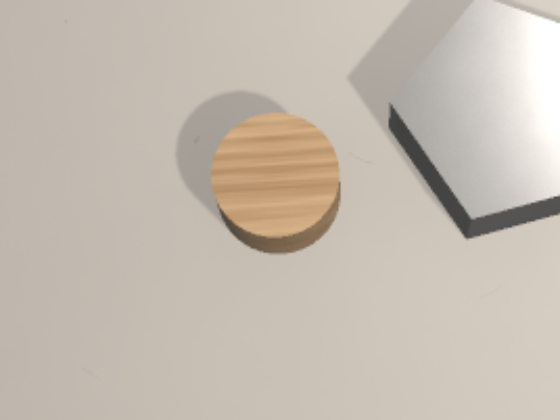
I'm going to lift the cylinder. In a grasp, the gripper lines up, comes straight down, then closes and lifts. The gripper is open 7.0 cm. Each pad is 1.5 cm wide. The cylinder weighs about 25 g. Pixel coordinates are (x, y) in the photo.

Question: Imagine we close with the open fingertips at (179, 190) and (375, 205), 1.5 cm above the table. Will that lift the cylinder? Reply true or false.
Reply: true
